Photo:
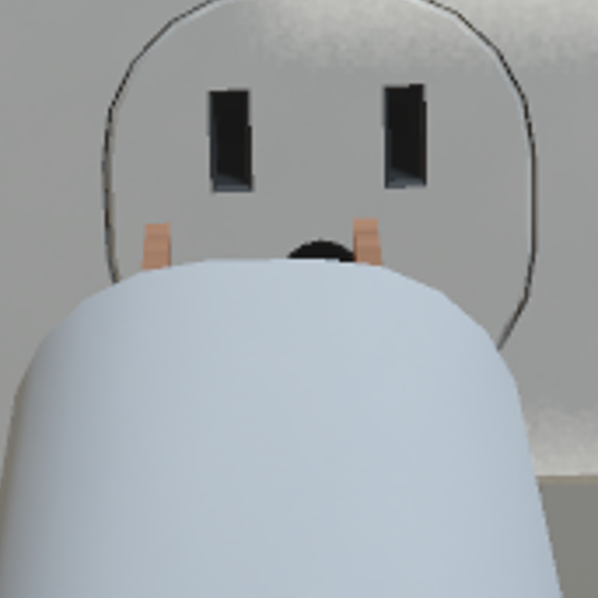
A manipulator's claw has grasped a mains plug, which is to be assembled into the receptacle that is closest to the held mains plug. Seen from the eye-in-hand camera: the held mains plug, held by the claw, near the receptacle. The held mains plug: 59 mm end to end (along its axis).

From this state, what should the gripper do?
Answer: Tilt the mains plug's back end 6° to the near side, pivoting on its tip. Shift the mains plug 4.1 mm right and 1.2 mm to the far side. Then slide it straight in.
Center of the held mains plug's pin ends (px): (264, 336)
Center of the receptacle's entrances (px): (319, 205)
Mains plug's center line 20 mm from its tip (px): (268, 535)
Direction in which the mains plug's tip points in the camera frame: [0.02, -0.29, 0.96]
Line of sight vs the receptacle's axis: 22°
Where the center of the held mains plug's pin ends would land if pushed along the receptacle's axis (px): (262, 192)
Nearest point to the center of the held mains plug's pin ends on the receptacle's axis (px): (330, 351)
